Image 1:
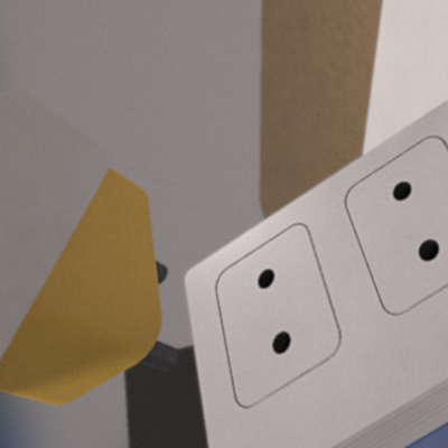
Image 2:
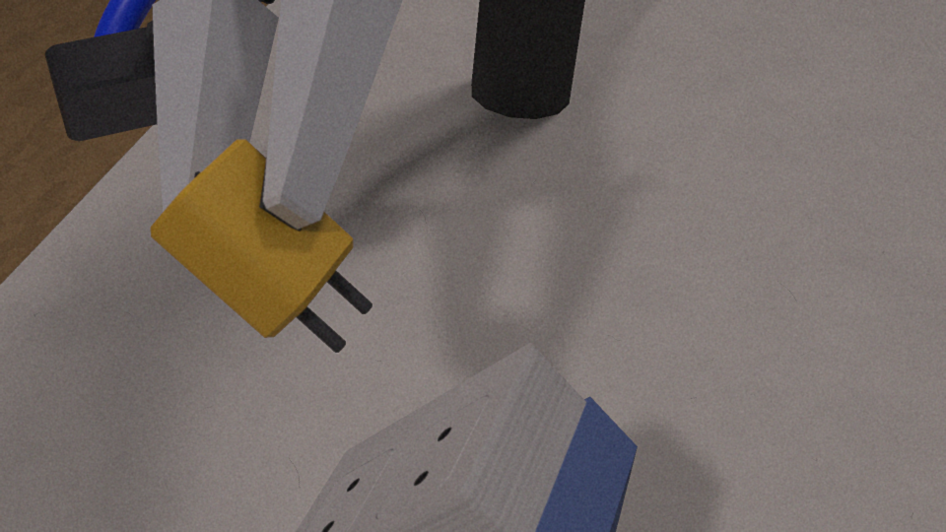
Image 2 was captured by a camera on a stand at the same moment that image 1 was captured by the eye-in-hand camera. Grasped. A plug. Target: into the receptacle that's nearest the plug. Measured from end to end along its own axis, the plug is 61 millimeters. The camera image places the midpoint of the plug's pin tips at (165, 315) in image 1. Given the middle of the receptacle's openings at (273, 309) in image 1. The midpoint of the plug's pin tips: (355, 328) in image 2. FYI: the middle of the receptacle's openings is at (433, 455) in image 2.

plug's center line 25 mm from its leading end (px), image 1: (68, 271)
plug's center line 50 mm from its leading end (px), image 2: (225, 210)
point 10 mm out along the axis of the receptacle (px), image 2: (409, 432)
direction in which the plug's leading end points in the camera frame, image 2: [0.72, 0.68, 0.16]
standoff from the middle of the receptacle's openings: 40.5 mm
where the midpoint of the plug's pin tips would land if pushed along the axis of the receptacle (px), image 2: (450, 424)
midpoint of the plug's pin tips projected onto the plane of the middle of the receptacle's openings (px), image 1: (284, 358)
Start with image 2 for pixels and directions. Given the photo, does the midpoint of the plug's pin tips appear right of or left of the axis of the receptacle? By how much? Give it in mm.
right, 9.8 mm
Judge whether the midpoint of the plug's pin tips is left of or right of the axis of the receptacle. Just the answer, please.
right
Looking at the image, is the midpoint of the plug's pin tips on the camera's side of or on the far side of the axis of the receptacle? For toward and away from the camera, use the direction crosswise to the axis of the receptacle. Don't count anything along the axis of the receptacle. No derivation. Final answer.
far side
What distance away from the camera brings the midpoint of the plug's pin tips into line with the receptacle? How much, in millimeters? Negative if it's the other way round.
-9.5
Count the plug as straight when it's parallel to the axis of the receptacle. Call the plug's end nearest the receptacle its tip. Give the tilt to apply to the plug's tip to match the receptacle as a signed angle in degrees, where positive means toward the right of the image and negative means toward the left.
-3°
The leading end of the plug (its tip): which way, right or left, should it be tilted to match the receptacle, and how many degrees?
Left, 3°
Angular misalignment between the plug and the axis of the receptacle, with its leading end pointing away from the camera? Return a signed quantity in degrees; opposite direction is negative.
-3
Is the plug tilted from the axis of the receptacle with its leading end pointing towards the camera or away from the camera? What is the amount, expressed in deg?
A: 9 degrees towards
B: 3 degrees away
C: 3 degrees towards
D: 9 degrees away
C
